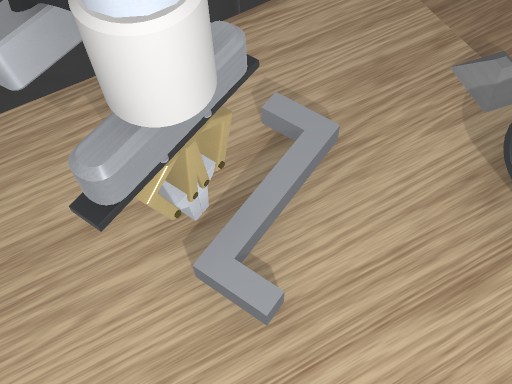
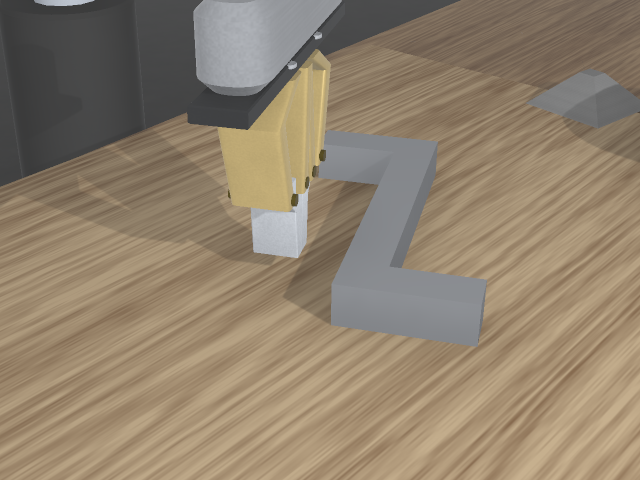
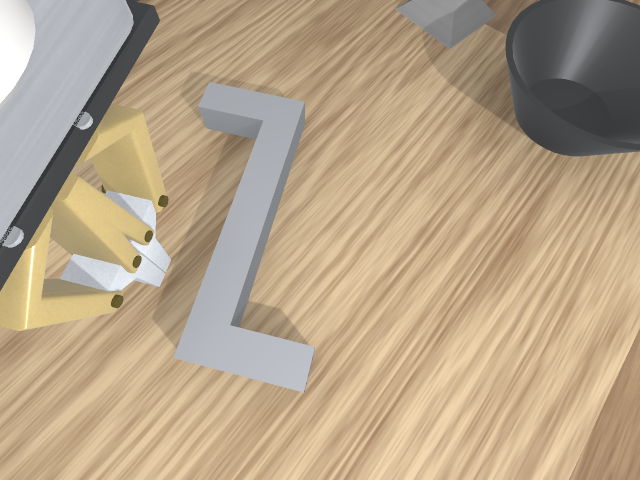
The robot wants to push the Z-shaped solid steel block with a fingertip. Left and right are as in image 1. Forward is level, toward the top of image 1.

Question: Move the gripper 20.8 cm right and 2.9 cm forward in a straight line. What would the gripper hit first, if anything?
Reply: The Z-shaped solid steel block
